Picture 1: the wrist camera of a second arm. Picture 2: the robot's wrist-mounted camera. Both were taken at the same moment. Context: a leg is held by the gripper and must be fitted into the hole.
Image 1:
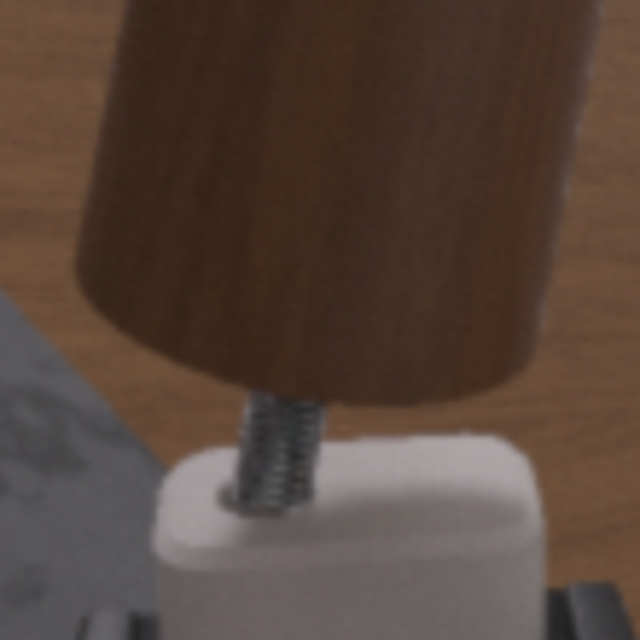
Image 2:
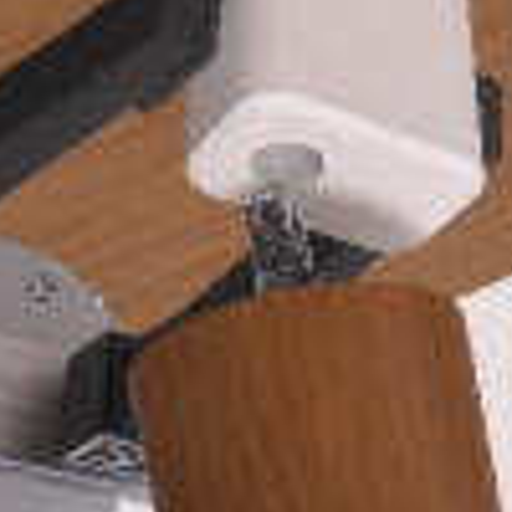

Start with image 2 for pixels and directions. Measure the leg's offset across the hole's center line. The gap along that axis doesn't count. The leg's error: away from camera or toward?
Away from the camera.
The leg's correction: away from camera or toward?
Toward the camera.
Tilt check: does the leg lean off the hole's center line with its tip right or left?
left
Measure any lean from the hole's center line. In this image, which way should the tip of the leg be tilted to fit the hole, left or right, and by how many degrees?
Right, 9.1 degrees
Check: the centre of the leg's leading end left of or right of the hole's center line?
left
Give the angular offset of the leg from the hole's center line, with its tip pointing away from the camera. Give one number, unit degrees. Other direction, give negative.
-9.5
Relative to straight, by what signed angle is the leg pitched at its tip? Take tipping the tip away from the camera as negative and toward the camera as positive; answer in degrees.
+9.5°
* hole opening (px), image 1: (267, 492)
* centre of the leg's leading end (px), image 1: (269, 494)
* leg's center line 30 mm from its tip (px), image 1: (345, 109)
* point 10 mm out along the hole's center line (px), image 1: (260, 368)
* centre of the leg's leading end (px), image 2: (269, 204)
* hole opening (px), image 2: (286, 167)
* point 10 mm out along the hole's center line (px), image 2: (288, 251)
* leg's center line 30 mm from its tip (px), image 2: (325, 487)
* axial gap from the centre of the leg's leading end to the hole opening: 1.9 mm
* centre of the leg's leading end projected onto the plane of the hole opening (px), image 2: (269, 188)
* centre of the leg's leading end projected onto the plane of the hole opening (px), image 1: (271, 517)
